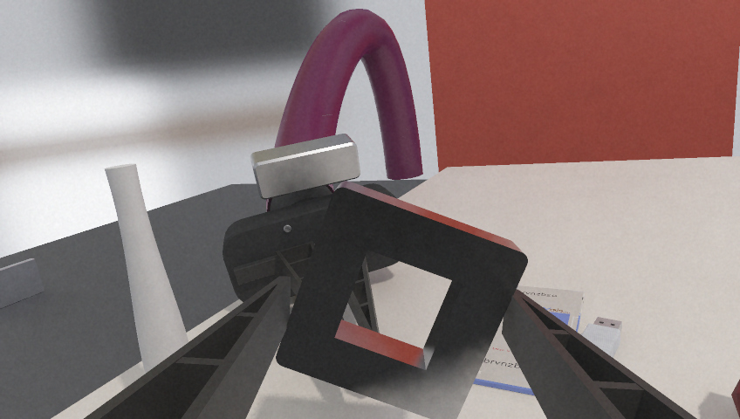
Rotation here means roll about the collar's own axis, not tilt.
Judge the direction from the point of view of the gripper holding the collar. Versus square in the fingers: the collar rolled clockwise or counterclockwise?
clockwise
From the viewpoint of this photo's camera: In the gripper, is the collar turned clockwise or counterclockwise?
clockwise
